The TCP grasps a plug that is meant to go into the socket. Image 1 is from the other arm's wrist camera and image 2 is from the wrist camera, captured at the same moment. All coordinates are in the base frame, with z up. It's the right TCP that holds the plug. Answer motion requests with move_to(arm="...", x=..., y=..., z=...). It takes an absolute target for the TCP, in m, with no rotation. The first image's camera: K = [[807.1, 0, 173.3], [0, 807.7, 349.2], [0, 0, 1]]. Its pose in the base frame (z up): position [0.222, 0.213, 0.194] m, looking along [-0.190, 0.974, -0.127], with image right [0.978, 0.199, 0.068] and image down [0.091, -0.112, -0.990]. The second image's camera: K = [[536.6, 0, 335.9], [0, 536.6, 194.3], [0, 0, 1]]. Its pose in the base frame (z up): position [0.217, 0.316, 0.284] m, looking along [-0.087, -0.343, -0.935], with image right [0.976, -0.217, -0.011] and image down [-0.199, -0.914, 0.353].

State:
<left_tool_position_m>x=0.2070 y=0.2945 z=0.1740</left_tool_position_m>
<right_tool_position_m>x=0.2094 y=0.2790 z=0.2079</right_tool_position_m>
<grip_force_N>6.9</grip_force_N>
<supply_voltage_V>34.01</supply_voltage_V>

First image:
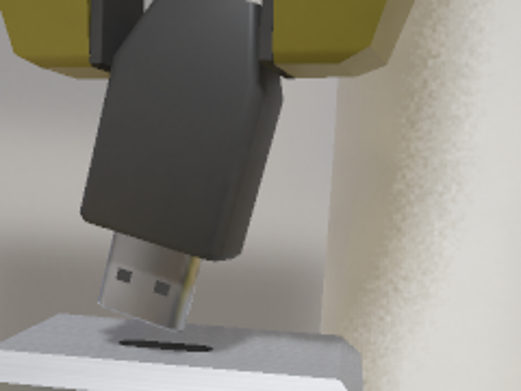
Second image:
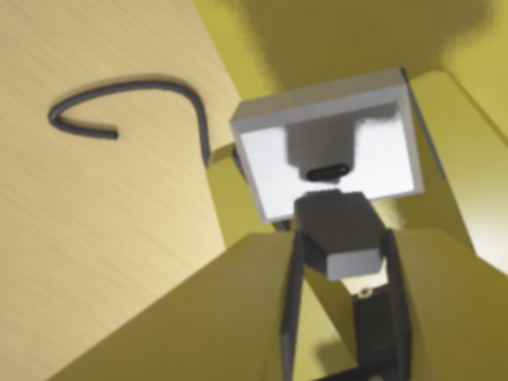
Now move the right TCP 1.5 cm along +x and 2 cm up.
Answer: move_to(arm="right", x=0.2244, y=0.2790, z=0.2279)

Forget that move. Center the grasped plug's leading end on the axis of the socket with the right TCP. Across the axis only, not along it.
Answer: move_to(arm="right", x=0.2112, y=0.2818, z=0.2082)

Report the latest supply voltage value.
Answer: 34.01 V
